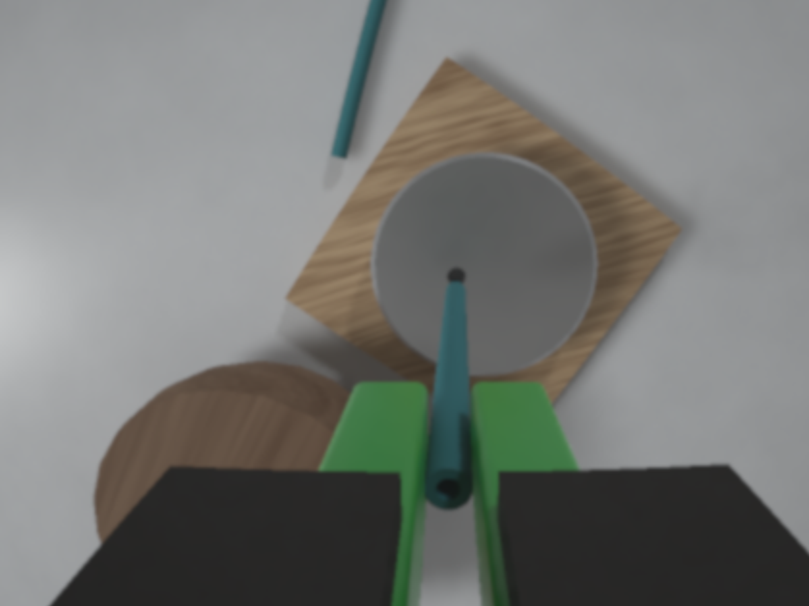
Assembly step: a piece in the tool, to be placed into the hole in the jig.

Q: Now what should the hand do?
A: It's lined up and straight, so guide it straight in.
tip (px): (455, 291)
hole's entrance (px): (456, 276)
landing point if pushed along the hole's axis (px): (456, 276)
